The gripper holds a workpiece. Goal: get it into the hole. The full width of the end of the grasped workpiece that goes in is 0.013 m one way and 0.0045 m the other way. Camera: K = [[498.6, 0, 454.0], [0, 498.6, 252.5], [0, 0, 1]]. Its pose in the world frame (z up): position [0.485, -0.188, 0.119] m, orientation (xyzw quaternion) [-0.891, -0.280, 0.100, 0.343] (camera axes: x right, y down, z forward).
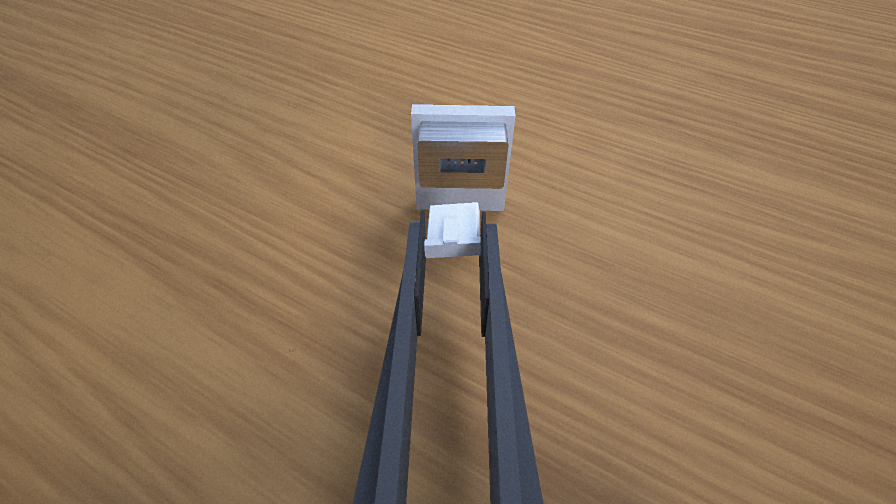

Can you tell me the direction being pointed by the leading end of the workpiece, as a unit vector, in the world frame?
[-0.53, 0.84, 0.06]

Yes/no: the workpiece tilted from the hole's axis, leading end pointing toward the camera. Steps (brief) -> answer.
Leading end at (454, 209)
10 mm back along its center line: (453, 237)
If it were straight, that would be at (454, 235)
The difference has a component of 1.6 px away from the camera
At about 2.7 px/mm, that's 1.6 / 2.7 = 0.6 mm
Its rear end leans asin(0.6 / 10) = 3° that way, so its leading end points toward the camera
Answer: yes

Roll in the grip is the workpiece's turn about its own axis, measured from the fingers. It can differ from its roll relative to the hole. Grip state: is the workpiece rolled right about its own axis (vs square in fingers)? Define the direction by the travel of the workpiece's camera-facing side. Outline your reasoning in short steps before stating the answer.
Across its leading end, its midline runs from (431, 210) to (479, 207)
Square in the fingers, that would run from (430, 208) to (479, 209)
So it's rolled about 9° left
Answer: no

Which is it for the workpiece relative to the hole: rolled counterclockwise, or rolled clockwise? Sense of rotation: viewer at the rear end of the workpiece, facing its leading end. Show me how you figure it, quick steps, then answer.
Across its leading end, its midline runs from (431, 210) to (479, 207)
Matched to the hole, that would run from (430, 208) to (479, 209)
So it's rolled about 9° counterclockwise
Answer: counterclockwise

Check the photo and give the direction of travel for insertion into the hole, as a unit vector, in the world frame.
[-0.56, 0.83, 0.00]

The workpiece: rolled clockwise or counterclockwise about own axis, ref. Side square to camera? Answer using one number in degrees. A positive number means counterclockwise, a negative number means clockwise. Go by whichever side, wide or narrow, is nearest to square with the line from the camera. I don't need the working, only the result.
10

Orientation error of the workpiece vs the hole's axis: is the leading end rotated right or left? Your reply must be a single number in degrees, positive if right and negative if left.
2

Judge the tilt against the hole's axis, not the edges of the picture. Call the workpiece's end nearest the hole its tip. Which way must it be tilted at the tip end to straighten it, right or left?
left
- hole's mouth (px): (462, 165)
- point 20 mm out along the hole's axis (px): (462, 212)
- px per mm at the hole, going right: 3.4
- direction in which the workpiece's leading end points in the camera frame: [0.04, -0.78, 0.62]
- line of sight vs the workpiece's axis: 47 deg
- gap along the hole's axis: 18.4 mm
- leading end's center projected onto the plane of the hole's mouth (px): (455, 165)
